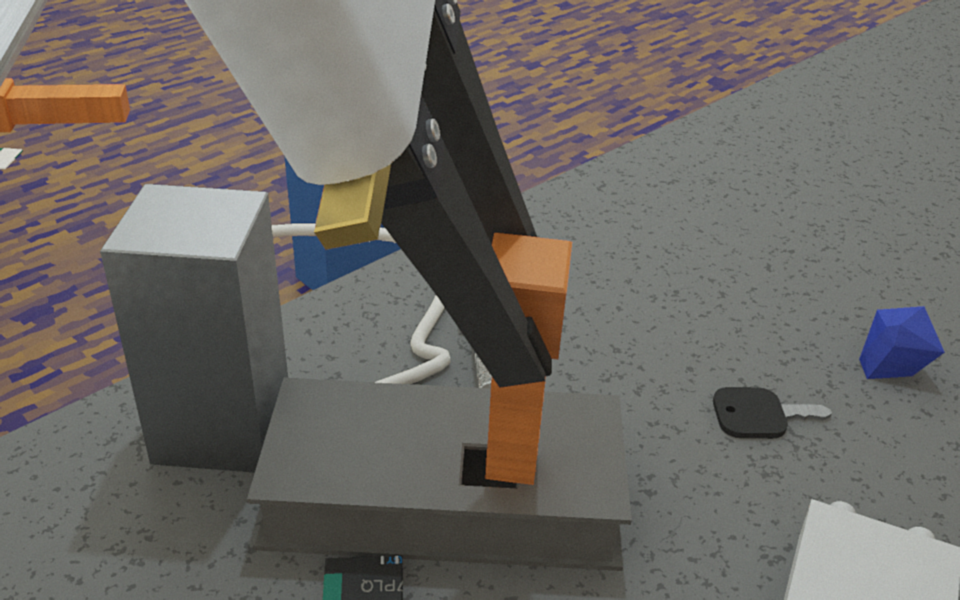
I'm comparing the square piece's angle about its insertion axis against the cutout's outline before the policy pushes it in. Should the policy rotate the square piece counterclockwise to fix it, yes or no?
Yes.

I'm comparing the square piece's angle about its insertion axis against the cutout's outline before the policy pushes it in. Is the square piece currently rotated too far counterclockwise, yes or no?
No.

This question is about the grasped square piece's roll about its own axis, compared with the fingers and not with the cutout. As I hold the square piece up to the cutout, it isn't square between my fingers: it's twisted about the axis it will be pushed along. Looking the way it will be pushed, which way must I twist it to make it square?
Counterclockwise

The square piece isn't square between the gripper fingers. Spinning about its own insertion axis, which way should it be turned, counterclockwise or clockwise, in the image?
counterclockwise

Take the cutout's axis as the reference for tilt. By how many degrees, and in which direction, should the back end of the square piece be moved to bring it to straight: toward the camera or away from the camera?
5°, away from the camera

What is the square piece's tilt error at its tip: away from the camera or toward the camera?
The tip is off by 5° away from the camera.

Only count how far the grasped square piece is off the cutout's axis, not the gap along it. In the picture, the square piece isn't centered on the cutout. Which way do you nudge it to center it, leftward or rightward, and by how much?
Leftward, 7.5 mm
